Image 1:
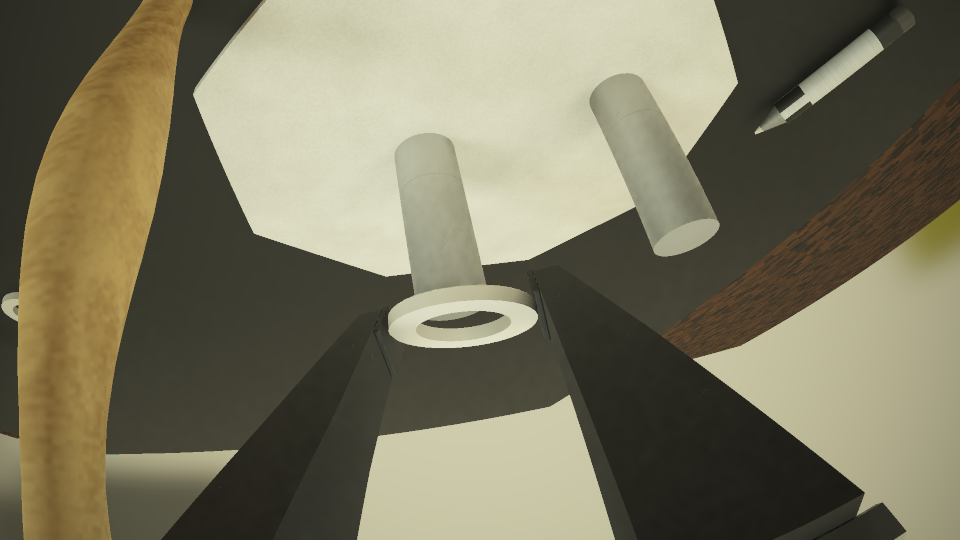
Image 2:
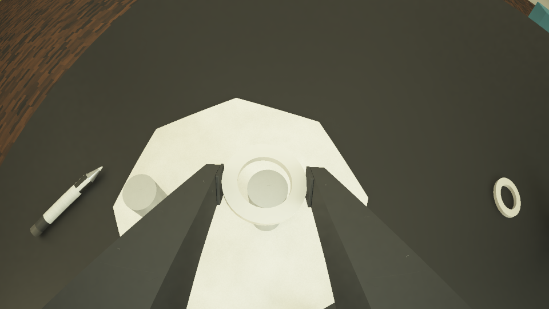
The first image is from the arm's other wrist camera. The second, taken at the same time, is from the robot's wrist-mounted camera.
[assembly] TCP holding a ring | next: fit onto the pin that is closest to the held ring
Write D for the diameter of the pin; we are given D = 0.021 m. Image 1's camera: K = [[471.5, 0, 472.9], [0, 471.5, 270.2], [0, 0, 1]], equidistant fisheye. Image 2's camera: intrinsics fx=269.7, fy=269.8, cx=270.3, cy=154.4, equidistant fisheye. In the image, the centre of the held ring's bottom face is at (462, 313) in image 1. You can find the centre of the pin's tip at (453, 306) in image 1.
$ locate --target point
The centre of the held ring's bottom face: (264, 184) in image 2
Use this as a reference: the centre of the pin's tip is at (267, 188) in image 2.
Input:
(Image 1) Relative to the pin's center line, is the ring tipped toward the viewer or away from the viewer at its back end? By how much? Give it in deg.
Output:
1° away
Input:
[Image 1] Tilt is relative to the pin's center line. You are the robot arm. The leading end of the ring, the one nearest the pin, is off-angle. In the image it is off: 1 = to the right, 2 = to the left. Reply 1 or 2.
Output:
1
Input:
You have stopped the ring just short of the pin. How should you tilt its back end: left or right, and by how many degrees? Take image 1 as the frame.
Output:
Right, 6°
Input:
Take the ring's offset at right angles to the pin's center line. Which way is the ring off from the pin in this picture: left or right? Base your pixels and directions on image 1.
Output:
right
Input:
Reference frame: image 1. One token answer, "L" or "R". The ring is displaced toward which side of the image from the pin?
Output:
R
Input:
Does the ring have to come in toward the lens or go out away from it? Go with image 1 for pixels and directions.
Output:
in
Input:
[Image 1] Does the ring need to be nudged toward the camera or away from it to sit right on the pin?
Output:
Toward it
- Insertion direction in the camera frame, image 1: [-0.20, -0.89, 0.42]
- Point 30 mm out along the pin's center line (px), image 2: (269, 162)
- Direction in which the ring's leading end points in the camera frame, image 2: [-0.13, 0.46, 0.88]
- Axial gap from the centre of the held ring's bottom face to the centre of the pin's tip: 0.002 m
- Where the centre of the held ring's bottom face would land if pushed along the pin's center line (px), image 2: (264, 186)
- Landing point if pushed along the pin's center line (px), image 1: (460, 306)
